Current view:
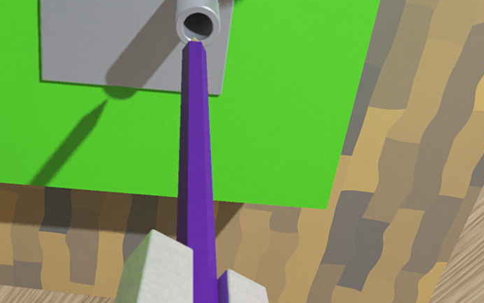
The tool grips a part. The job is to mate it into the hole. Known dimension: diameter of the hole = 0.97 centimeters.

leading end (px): (194, 38)
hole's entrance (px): (197, 27)
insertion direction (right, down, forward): [0.03, -0.50, 0.87]
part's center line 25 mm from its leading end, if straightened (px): (194, 73)
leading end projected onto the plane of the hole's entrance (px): (194, 32)

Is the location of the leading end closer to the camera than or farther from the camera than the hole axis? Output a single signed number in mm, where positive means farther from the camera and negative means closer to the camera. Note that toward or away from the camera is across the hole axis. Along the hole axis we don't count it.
2

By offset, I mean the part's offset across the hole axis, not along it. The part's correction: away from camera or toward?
Toward the camera.

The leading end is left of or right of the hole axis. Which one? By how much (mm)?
1 mm left

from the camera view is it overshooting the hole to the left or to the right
to the left
